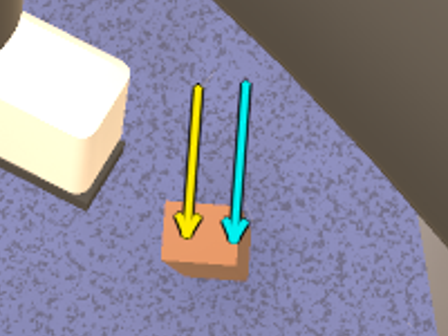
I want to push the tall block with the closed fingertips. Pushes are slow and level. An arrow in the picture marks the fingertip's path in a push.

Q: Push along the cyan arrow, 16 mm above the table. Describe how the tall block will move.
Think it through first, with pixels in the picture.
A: The push goes from (246, 84) to (233, 239).
In the picture, it goes mostly down.
The center of mass is at (210, 244). Projected to the push's height, it's at (215, 251).
The push's line passes right of the center of mass.
Pushing down, right of the center of mass, turns it clockwise.
Answer: It slides, and turns clockwise by about 20° (seen from above).
